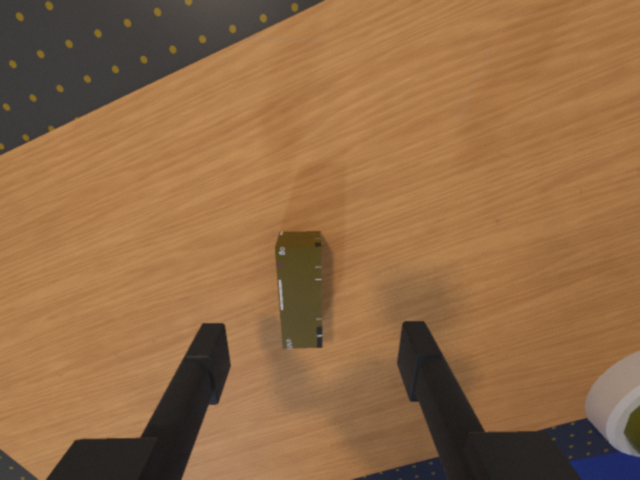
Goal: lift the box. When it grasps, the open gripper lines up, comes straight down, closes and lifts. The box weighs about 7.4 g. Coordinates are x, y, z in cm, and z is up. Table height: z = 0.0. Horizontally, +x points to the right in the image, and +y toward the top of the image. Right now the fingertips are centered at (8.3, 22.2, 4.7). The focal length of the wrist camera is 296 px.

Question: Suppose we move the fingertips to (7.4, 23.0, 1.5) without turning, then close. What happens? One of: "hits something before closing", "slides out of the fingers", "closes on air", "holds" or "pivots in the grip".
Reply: holds

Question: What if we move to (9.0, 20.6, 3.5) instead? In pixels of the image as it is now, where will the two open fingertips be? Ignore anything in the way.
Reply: (253, 352) and (403, 350)

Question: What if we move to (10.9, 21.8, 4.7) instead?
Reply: (288, 350) and (456, 349)

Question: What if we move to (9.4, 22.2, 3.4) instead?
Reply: (258, 325) and (414, 324)

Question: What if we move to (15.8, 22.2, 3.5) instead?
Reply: (391, 324) and (545, 323)
